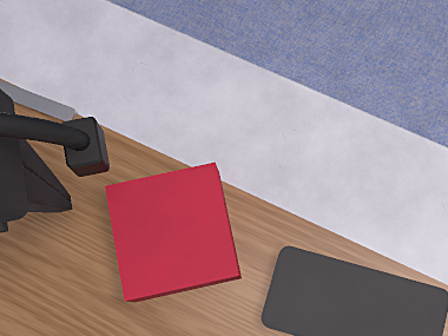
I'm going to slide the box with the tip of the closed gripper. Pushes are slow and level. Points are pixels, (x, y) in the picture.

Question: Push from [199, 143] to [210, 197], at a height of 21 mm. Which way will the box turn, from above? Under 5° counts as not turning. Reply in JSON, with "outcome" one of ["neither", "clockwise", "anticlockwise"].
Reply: {"outcome": "clockwise"}

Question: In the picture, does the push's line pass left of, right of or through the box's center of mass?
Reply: Right of it

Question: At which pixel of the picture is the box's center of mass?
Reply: [174, 233]

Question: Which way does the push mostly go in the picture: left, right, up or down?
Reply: down
